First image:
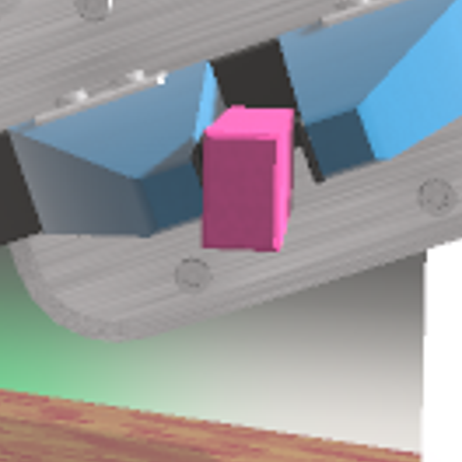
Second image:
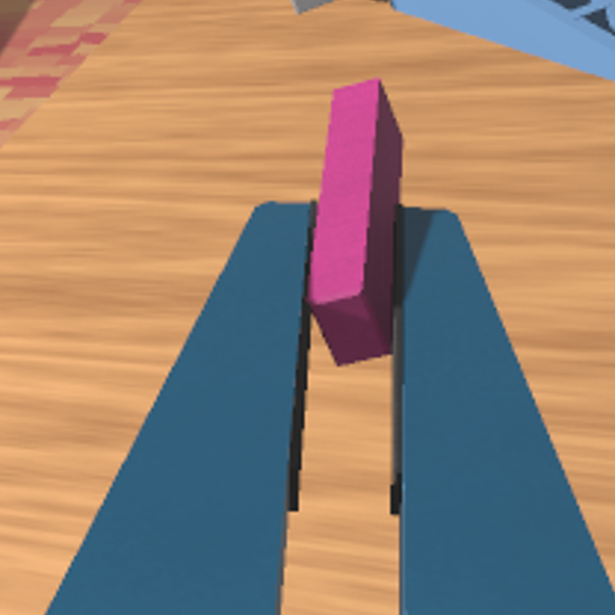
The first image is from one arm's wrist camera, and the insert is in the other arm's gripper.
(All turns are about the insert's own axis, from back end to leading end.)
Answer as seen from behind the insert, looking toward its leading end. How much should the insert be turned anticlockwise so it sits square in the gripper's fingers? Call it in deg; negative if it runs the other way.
-21
